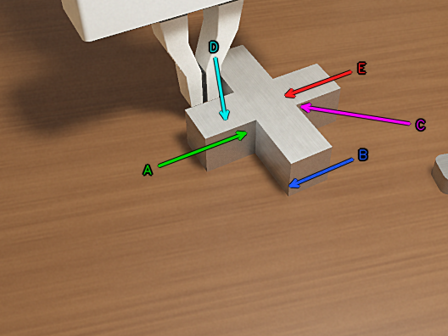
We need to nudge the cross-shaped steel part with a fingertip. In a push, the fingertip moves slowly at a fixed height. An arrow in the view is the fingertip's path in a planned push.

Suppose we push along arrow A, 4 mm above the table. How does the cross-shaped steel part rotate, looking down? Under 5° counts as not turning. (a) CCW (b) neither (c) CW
b
